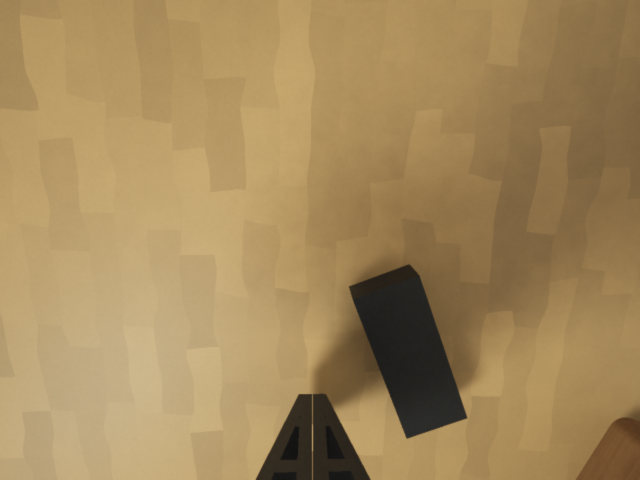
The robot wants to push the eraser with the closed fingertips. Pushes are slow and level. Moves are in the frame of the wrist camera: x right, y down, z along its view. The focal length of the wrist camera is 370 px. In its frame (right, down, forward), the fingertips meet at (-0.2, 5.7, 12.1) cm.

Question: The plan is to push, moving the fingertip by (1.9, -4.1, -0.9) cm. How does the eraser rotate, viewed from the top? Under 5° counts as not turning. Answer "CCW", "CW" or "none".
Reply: CW

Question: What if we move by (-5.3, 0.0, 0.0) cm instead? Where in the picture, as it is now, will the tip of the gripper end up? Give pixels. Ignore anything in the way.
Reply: (151, 413)
